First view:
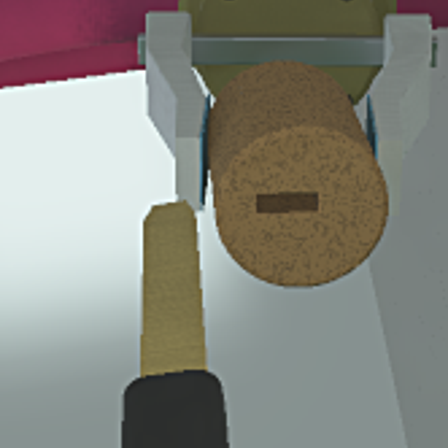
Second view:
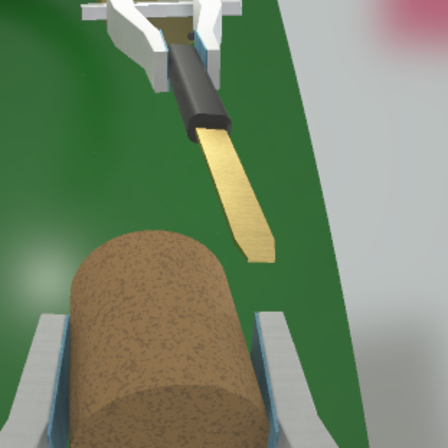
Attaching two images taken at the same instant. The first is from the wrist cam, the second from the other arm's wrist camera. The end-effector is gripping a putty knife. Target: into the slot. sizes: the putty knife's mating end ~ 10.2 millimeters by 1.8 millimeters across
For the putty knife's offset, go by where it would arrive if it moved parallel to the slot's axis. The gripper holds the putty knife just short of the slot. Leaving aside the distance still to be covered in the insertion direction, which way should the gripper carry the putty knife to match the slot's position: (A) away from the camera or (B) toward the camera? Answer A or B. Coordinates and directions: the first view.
A

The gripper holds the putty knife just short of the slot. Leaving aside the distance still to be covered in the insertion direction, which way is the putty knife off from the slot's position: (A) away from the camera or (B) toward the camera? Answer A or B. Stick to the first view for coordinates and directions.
B

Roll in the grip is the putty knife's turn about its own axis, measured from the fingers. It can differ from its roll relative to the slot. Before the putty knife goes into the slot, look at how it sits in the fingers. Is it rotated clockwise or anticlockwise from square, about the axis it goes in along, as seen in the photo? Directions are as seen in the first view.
It's rotated anticlockwise from square.

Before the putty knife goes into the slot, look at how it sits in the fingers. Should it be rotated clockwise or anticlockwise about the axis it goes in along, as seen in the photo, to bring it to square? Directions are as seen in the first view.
It should be rotated clockwise.

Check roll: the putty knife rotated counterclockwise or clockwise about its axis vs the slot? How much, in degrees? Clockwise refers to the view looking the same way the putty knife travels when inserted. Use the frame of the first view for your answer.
Counterclockwise, 8 deg

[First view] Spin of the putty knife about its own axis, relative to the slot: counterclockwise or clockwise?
Counterclockwise
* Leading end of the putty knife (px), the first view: [169, 204]
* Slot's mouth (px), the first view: [287, 203]
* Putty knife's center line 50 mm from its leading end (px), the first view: [172, 320]
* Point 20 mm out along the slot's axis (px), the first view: [297, 244]
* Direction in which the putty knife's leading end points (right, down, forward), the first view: [0.02, -0.44, 0.90]
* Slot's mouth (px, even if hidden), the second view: [162, 285]
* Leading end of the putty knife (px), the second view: [261, 260]
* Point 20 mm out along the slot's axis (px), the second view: [154, 238]
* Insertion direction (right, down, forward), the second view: [0.09, 0.44, -0.90]
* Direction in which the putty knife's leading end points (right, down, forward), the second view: [0.09, 0.44, -0.90]
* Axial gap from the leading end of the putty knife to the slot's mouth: 4.0 mm
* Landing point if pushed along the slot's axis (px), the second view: [265, 270]
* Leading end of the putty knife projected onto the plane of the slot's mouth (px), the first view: [169, 197]
